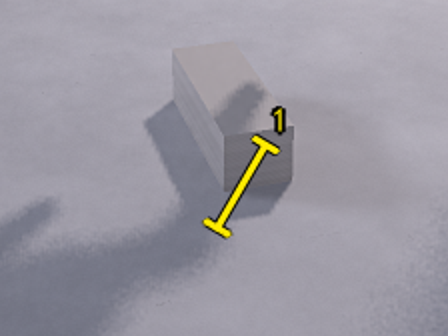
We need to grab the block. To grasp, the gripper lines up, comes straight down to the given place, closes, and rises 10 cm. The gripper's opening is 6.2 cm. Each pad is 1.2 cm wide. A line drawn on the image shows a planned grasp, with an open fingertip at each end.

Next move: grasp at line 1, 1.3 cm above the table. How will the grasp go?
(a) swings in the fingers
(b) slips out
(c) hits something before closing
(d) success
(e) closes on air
c
